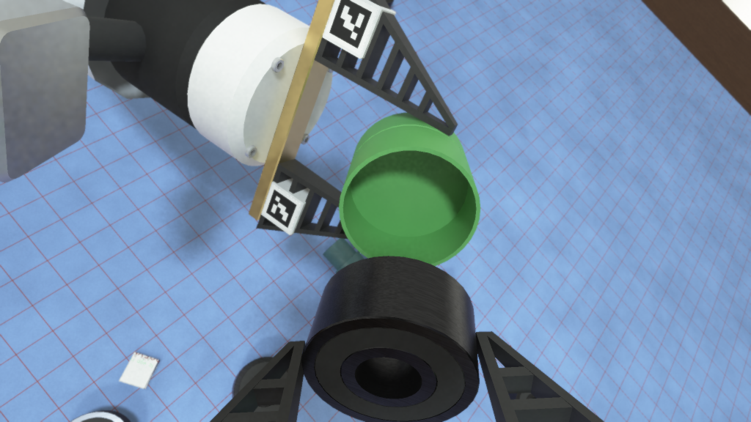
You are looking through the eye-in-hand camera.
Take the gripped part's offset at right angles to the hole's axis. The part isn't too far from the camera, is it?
Yes, it is.
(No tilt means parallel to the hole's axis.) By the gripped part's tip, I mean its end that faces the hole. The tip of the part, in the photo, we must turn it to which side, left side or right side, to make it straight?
left
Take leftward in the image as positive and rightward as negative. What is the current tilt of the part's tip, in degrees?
-3.9°
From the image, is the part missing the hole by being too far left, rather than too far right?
Yes
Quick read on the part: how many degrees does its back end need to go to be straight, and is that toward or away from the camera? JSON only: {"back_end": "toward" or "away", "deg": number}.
{"back_end": "toward", "deg": 5.4}
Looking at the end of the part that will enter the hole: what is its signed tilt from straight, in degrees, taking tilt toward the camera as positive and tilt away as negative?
5.4°
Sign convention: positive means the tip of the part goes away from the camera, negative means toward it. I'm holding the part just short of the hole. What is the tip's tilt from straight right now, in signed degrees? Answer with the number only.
-5.4
